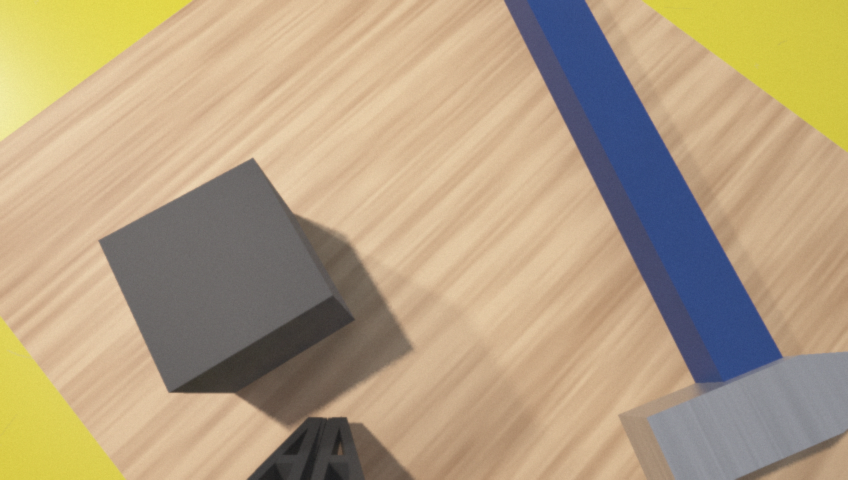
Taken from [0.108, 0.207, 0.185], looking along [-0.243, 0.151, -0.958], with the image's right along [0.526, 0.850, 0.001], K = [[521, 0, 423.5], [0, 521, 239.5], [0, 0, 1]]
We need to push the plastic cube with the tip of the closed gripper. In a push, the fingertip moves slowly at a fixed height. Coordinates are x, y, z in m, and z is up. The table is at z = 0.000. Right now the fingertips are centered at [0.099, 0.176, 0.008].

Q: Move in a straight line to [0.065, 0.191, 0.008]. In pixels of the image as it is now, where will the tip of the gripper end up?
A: [317, 309]

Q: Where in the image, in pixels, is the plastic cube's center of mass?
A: [242, 285]

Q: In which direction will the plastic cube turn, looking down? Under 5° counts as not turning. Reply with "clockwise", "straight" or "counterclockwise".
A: counterclockwise
